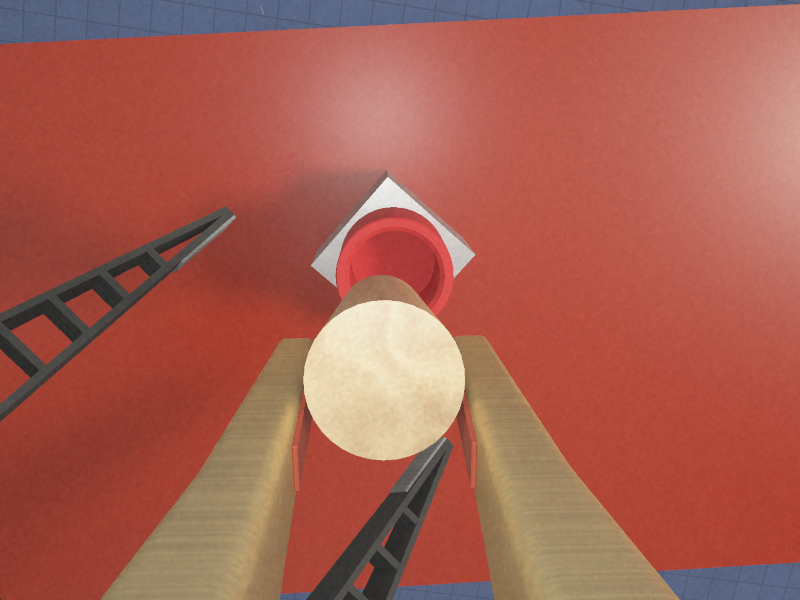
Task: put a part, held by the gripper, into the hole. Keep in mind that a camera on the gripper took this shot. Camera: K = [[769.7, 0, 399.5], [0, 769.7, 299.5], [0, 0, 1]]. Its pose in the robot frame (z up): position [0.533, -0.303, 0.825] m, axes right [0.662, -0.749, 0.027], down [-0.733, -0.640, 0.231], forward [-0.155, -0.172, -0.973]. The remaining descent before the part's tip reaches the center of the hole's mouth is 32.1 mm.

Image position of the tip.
[381, 316]

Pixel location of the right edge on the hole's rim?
[440, 276]

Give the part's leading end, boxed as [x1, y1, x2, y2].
[339, 274, 423, 358]

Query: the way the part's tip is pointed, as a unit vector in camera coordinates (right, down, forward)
[-0.03, -0.07, 1.00]

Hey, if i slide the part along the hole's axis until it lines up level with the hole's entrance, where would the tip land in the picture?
[381, 290]

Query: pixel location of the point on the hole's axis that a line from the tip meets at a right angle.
[397, 300]

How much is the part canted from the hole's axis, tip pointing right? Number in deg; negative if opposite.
0

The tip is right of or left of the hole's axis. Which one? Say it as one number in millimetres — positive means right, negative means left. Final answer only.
-4.3

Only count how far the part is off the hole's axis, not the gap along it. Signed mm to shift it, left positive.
-4.3 mm

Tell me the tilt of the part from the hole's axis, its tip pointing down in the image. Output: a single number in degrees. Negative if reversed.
+9

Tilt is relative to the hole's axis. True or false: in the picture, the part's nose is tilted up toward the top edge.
False

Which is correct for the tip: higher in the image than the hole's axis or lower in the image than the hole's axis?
lower

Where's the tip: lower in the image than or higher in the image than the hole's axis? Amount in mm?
4.5 mm lower

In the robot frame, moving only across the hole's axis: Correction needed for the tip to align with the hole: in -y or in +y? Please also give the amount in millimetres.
0.2 mm -y

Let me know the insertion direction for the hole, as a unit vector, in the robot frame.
[0.00, 0.00, -1.00]

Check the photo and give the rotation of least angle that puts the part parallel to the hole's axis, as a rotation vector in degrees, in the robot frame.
[6, -7, 0]
